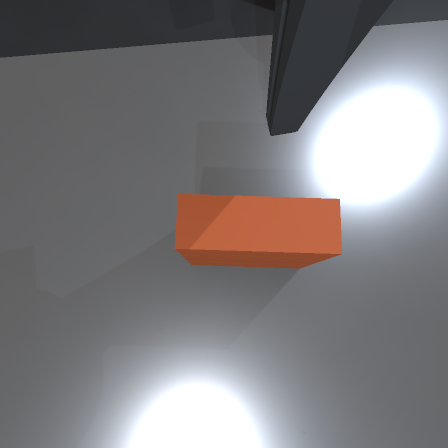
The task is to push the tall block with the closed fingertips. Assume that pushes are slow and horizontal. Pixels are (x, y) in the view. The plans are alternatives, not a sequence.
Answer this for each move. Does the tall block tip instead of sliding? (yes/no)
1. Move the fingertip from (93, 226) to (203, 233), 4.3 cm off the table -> no
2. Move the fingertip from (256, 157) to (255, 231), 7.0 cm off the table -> yes
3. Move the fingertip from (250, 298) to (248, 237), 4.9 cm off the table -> yes
